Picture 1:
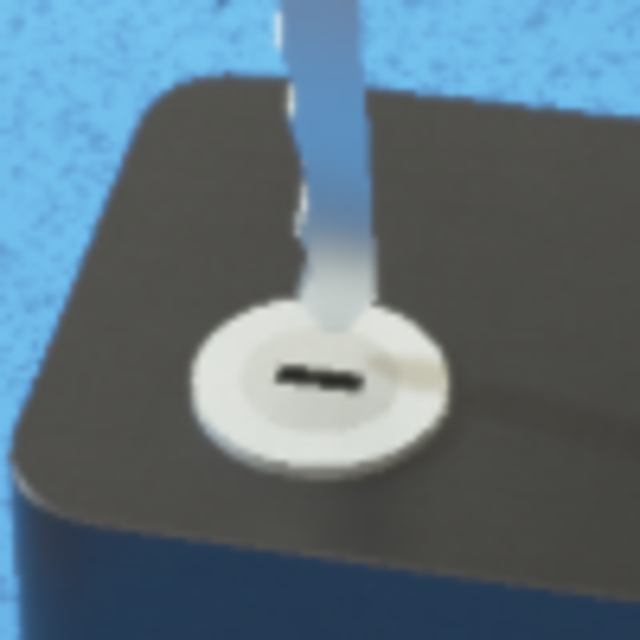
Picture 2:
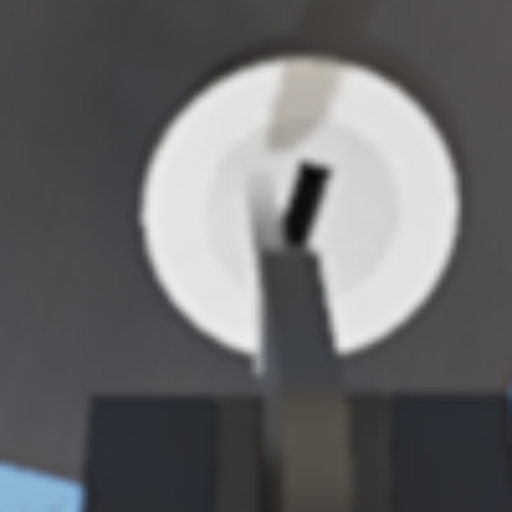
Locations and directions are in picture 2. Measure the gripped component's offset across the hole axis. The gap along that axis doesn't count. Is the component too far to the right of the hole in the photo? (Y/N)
N
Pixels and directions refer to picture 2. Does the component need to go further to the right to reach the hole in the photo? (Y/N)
Y
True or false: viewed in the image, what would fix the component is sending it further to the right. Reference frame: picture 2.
True
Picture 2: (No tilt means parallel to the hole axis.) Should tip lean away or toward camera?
away
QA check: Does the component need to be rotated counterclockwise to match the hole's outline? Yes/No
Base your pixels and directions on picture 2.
No
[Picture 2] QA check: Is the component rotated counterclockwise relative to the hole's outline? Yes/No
Yes
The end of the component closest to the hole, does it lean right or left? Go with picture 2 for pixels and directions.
It leans right.
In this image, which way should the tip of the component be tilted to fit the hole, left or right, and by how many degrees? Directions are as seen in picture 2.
Left, 2 degrees
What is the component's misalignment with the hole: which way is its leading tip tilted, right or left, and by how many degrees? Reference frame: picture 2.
Right, 2 degrees
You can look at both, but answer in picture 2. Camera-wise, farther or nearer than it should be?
Nearer
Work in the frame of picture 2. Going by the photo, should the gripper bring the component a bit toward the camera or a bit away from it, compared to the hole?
A bit away from the camera, 2 mm.
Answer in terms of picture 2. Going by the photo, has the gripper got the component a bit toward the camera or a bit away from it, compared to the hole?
A bit toward the camera, 2 mm.
